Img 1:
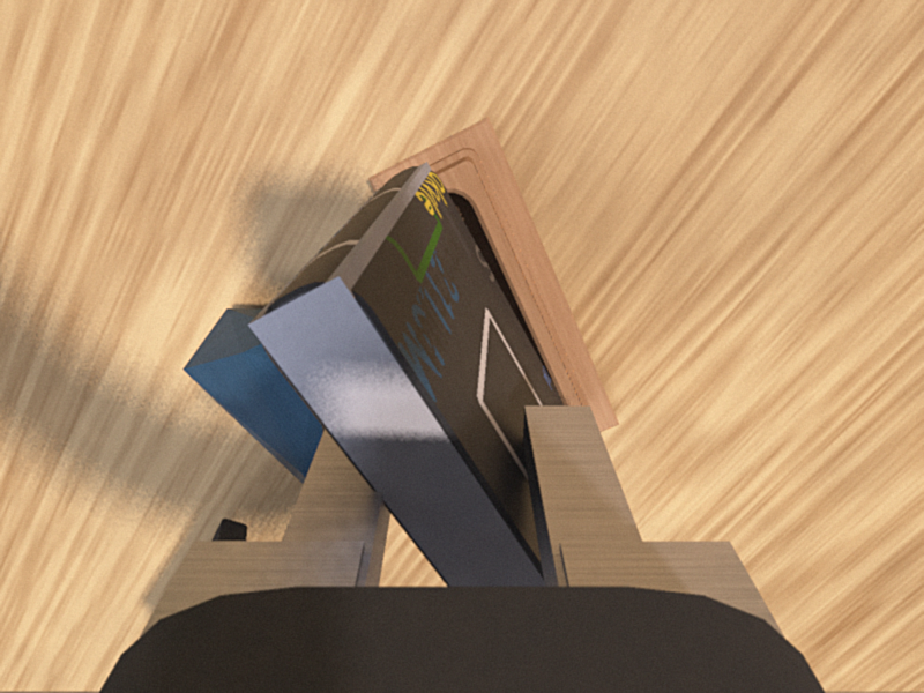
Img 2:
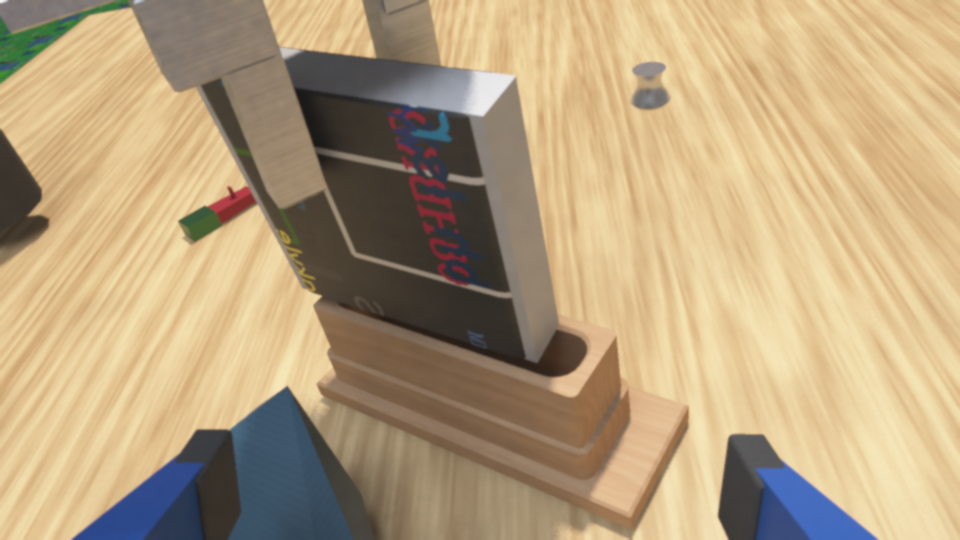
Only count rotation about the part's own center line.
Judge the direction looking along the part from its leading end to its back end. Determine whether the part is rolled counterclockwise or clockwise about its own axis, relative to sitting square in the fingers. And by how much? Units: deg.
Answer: 29° clockwise
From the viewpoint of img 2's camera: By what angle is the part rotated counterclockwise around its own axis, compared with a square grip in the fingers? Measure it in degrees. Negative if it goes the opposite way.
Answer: 29
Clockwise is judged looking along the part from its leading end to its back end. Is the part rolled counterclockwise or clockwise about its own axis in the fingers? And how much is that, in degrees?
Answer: 29° clockwise
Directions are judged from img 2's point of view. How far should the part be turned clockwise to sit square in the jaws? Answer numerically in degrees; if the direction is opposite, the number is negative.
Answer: 29
